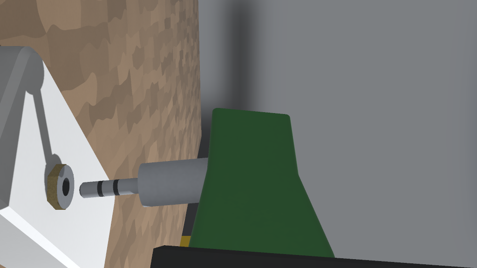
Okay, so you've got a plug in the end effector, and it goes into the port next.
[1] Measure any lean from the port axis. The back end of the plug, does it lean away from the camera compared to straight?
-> No
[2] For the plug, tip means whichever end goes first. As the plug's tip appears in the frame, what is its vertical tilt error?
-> Tip tilted down
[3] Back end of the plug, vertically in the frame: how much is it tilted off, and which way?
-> 5°, up
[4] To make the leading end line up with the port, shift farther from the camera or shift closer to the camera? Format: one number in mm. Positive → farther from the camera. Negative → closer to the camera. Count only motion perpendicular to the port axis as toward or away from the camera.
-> 1
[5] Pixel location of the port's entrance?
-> (65, 186)
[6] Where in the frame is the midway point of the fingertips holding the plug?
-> (242, 160)
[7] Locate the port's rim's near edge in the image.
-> (62, 186)
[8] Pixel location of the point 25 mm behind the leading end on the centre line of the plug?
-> (193, 180)
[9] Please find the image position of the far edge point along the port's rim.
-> (69, 186)
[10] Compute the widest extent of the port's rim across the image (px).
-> 19 px
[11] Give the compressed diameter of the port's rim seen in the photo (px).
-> 7 px
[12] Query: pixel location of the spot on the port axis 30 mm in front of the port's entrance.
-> (200, 186)
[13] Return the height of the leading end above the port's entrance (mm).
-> 4 mm
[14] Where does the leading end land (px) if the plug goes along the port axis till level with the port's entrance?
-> (64, 190)
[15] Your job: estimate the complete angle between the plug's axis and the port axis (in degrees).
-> 6°
